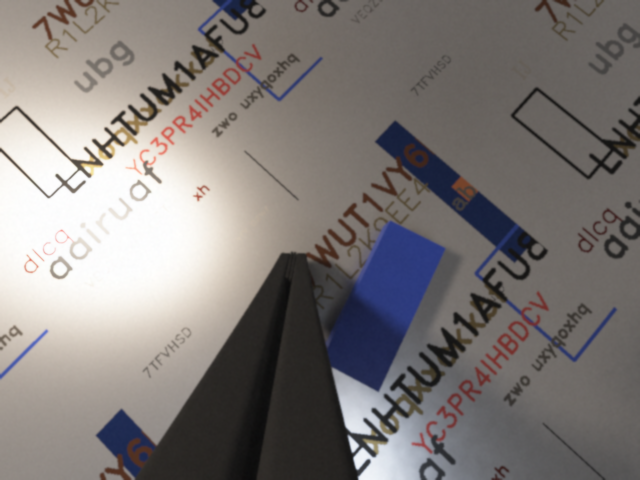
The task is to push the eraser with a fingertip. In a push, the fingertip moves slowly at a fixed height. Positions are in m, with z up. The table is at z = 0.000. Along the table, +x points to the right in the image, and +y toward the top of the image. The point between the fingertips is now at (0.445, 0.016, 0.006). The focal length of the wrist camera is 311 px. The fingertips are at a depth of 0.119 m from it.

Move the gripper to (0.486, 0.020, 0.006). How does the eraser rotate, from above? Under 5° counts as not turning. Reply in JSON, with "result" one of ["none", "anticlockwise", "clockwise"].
{"result": "clockwise"}
